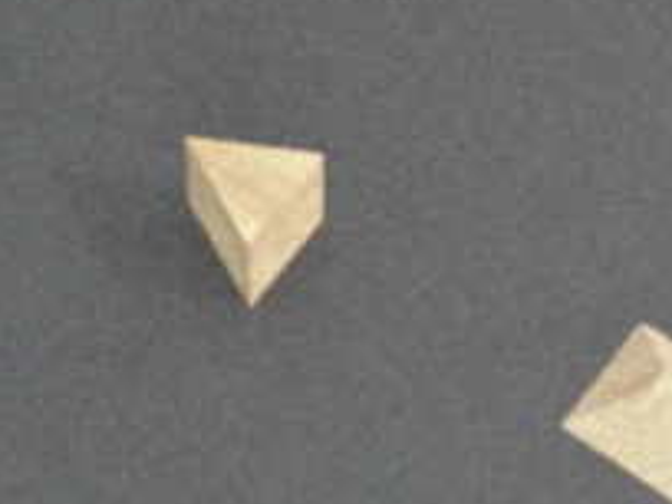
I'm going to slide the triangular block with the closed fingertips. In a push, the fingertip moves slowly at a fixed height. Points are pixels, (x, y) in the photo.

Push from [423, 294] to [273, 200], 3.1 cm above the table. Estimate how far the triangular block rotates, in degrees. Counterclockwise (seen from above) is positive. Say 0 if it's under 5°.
0
